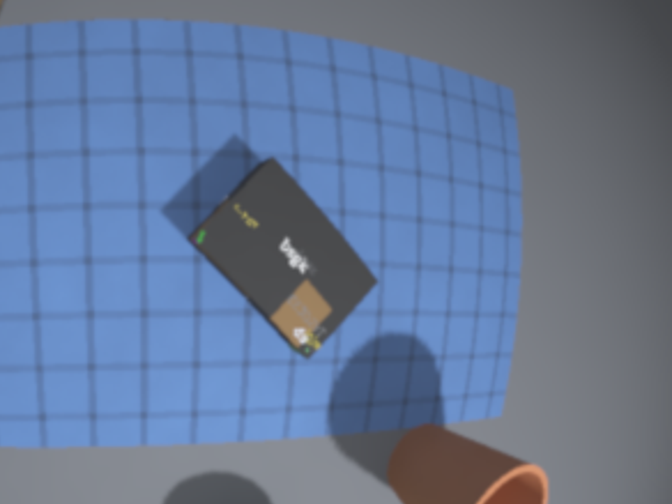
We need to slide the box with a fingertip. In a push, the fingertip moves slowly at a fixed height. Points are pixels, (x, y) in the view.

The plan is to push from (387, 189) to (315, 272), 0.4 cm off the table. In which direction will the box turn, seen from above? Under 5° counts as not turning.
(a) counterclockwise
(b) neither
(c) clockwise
c
